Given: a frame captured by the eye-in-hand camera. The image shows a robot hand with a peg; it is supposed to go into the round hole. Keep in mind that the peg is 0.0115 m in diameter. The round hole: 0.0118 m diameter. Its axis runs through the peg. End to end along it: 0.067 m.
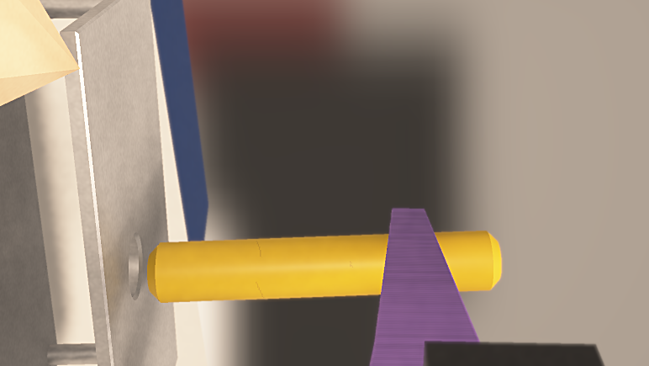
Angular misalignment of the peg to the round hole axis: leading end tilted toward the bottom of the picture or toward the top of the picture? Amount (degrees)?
down, 1°
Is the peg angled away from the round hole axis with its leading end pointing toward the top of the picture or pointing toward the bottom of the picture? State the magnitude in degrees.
down, 1°
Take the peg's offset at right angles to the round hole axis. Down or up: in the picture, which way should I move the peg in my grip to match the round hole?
up
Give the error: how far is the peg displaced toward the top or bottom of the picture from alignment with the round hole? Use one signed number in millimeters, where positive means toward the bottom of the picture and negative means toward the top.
+1.3 mm
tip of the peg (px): (151, 272)
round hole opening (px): (135, 266)
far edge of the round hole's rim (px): (141, 266)
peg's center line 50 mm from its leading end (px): (410, 263)
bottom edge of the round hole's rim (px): (135, 297)
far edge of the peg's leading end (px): (155, 272)
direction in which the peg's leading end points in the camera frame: [-1.00, 0.03, -0.02]
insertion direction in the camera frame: [-1.00, 0.01, -0.04]
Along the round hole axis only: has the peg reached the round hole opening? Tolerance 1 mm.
no
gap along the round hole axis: 3.3 mm
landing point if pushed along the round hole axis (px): (134, 273)
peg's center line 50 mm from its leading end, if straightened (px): (409, 267)
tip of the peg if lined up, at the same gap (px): (152, 265)
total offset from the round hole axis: 1.8 mm
